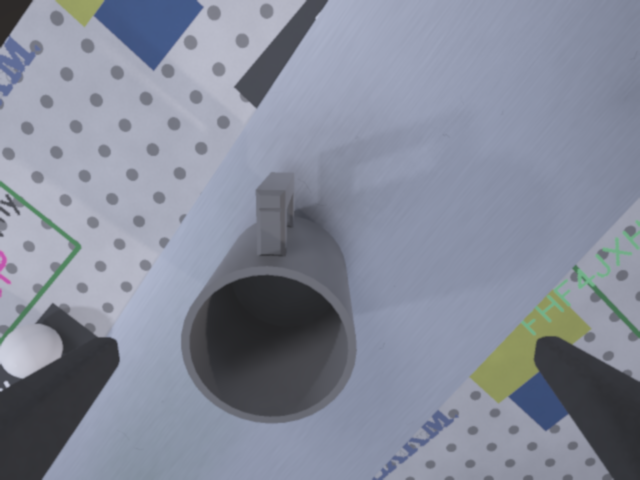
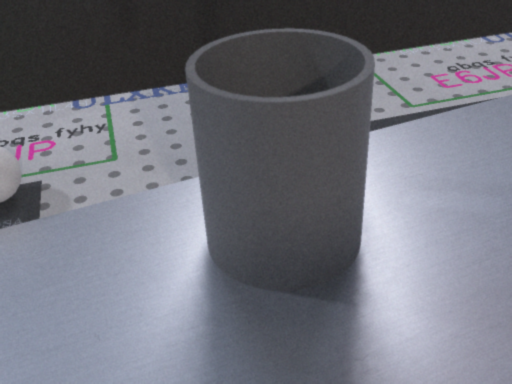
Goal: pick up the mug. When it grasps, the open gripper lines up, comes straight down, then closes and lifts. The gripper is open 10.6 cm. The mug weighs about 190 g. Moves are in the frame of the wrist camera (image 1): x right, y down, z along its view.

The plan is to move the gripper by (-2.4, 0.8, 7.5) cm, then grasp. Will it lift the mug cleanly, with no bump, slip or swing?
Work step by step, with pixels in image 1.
Open fingertips: (141, 325) and (391, 324)
Their height above the table: 8.0 cm
Way in: clear.
The fingers overlap it by 0.7 cm from their tips.
Width at the pads: 7.0 cm
Once gripped, the pads press on it head-on.
Weight: about 190 g
Center of mass: (280, 288), 0.6 cm horizontally from the middle of where it's gripped
The pads can hold that.
Answer: Yes.
